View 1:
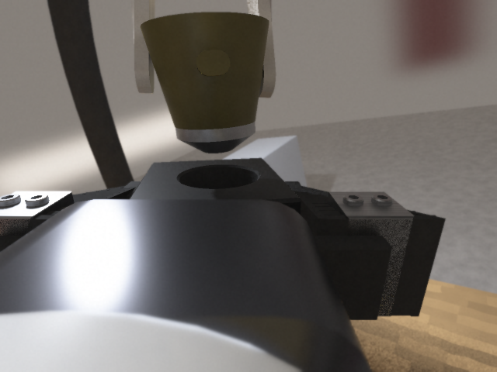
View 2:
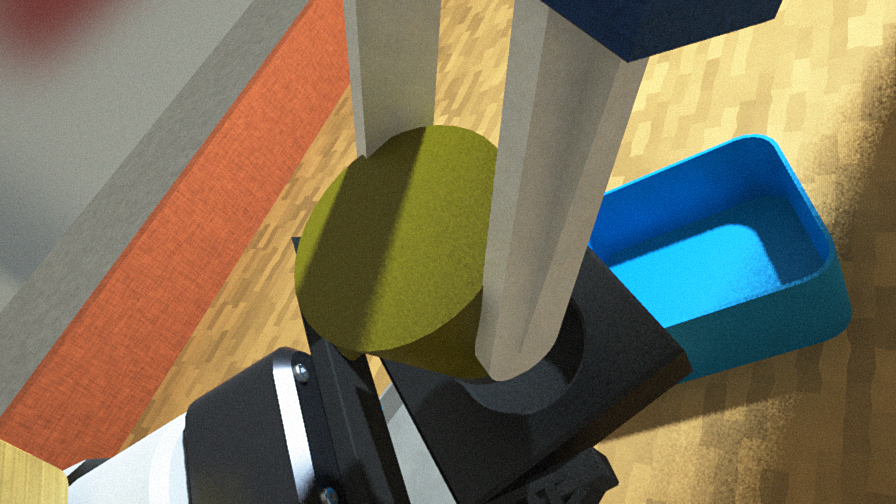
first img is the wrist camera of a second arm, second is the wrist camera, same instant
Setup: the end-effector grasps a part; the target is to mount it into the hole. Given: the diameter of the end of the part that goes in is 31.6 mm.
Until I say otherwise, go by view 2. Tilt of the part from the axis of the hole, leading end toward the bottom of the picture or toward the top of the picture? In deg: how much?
down, 2°
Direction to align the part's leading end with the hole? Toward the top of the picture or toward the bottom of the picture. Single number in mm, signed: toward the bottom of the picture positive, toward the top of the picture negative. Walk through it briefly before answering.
Leading end at (501, 325), hole at (515, 343)
Gap along the axis ≈ 10.9 mm
Pushed straight in, it lands at (517, 341)
Its miss has a component of 1.3 px toward the top of the picture
Scale that way ≈ 3.93 px/mm
Offset = 1.3 / 3.93 = 0.3 mm
=> 0.3
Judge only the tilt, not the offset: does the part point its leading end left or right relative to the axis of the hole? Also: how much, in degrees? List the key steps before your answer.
Leading end at (501, 325)
30 mm back along its center line: (437, 267)
If it were straight, that would be at (445, 269)
The difference has a component of 8.1 px left
At about 4.84 px/mm, that's 8.1 / 4.84 = 1.7 mm
Its tail end leans asin(1.7 / 30) = 3° that way, so its leading end points right
=> right, 3°
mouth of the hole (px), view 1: (219, 175)
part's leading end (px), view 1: (218, 149)
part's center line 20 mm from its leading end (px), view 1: (213, 99)
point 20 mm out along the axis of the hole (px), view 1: (217, 127)
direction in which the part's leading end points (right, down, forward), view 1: [0.06, 0.94, 0.34]
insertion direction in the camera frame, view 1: [0.01, 0.95, 0.31]
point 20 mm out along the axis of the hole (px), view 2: (484, 312)
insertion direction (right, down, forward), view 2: [0.41, 0.45, 0.79]
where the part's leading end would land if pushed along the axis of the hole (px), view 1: (218, 174)
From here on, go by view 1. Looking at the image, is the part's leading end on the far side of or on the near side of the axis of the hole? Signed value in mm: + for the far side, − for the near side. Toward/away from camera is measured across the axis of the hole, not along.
0.6
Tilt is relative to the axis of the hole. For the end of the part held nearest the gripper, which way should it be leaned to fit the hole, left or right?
right
